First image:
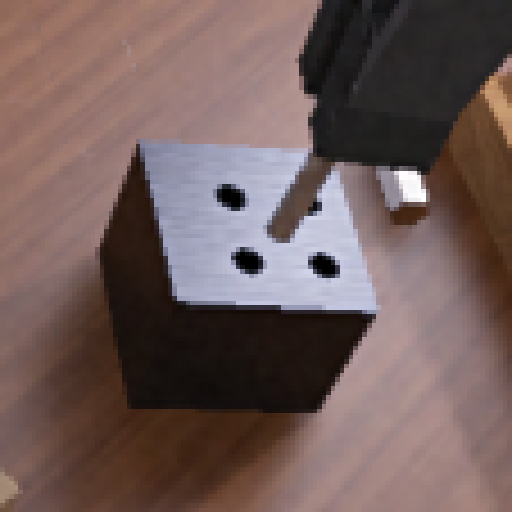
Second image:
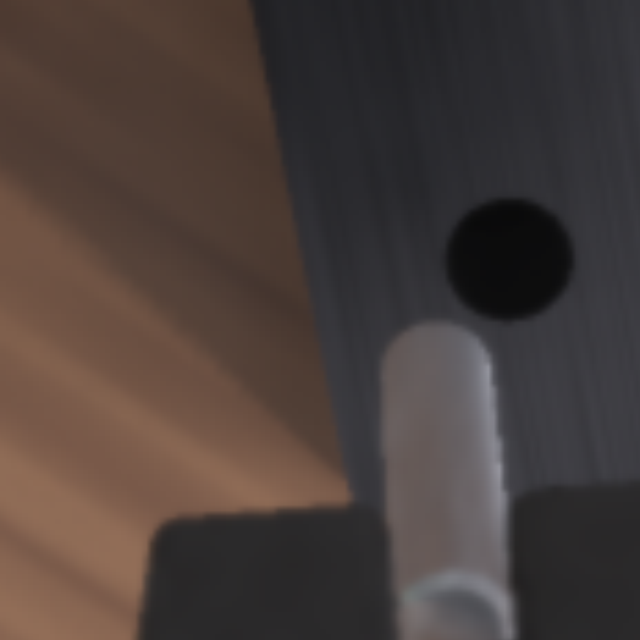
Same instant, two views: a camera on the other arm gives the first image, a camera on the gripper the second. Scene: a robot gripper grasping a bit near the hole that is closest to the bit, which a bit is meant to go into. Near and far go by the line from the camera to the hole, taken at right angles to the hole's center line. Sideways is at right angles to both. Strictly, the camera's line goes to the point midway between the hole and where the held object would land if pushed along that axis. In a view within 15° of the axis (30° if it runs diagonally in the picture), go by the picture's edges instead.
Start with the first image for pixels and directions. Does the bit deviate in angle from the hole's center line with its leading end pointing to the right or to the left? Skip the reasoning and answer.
left
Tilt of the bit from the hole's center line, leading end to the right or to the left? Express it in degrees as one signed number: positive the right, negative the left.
-4
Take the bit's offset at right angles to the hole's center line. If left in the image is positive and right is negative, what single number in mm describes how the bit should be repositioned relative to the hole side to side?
+2.5 mm
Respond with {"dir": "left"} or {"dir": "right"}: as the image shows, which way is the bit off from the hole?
{"dir": "right"}
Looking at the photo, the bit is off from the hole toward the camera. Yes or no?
Yes
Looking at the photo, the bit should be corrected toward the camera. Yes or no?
No
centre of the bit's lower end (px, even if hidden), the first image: (277, 233)
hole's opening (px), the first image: (248, 261)
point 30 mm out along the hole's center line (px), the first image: (301, 149)
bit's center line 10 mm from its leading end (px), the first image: (299, 197)
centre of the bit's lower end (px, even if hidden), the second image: (436, 368)
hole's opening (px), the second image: (509, 260)
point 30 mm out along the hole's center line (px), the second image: (559, 472)
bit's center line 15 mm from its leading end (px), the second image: (445, 503)
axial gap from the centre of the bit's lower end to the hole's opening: 13.2 mm
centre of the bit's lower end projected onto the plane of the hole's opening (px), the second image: (422, 282)
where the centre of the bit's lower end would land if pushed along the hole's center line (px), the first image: (254, 280)
